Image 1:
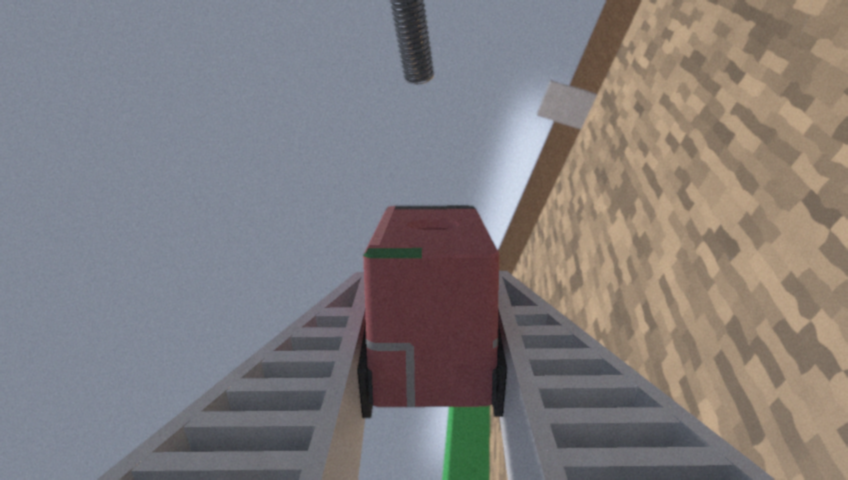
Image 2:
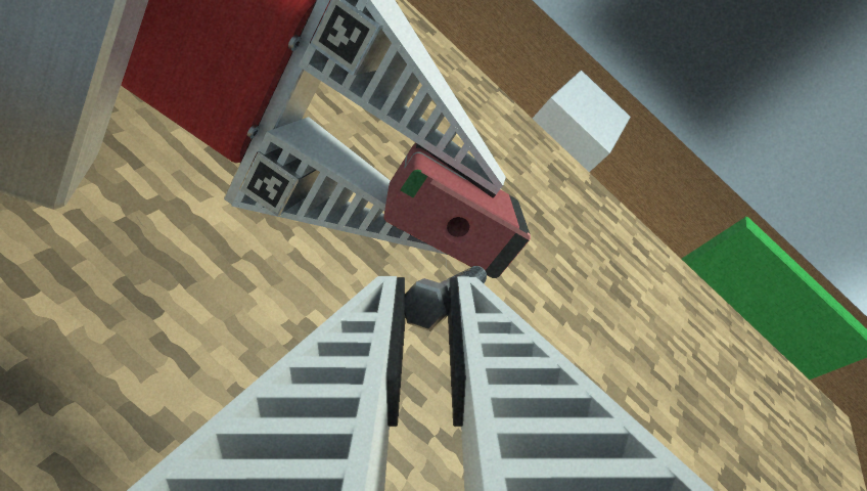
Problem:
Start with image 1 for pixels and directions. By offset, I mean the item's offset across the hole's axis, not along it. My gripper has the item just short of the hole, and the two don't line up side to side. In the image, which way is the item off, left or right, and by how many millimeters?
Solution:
Left, 2 mm
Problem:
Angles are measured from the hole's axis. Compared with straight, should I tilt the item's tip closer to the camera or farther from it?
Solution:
Closer to the camera.
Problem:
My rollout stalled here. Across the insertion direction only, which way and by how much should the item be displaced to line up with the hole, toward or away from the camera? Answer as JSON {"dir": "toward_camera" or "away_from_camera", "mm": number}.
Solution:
{"dir": "toward_camera", "mm": 3}
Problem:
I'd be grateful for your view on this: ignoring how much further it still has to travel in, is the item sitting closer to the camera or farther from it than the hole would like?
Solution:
farther
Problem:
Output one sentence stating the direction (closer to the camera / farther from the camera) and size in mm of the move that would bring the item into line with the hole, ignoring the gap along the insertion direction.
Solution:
Move it 3 mm closer to the camera.
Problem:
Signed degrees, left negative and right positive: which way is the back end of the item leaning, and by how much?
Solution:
-7.5°
